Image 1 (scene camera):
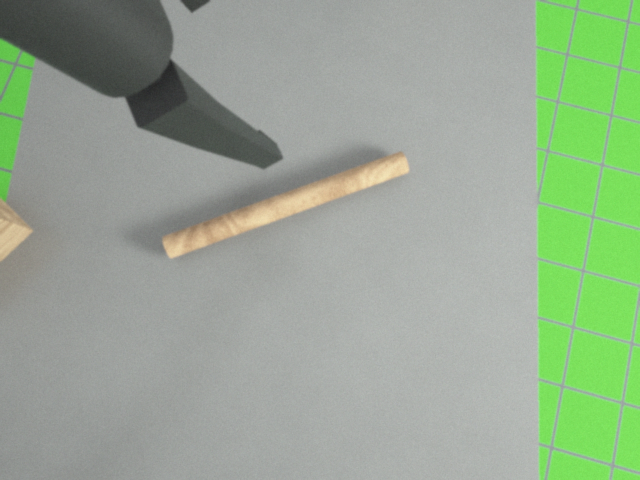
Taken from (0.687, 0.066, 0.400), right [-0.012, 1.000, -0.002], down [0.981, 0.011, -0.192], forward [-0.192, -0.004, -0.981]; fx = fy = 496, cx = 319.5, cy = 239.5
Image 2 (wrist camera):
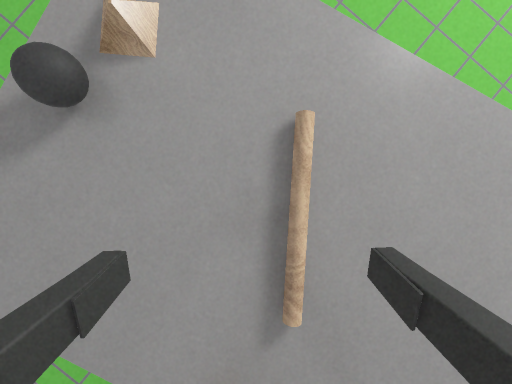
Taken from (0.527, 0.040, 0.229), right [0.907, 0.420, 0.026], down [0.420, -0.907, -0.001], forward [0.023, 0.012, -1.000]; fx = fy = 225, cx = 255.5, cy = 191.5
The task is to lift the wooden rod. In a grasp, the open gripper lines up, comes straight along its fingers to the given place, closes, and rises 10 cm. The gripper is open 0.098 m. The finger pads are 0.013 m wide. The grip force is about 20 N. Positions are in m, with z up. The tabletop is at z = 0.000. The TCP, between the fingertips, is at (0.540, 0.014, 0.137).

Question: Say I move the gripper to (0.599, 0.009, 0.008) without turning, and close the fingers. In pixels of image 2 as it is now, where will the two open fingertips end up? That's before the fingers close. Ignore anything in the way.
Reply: (252, 251) and (351, 250)

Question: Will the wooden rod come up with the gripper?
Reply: Yes

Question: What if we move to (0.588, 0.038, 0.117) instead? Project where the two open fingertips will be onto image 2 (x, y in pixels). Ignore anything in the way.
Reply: (260, 247) and (451, 245)

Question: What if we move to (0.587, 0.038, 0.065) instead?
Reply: (255, 229) and (388, 227)

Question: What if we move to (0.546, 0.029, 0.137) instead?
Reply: (159, 237) and (397, 234)

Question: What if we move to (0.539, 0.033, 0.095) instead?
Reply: (180, 212) and (344, 211)

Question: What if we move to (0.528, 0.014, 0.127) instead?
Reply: (116, 246) and (333, 244)

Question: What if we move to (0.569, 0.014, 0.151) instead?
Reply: (185, 314) and (463, 308)

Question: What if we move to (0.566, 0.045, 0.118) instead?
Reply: (226, 216) and (421, 214)

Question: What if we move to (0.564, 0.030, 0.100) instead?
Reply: (215, 235) and (383, 233)
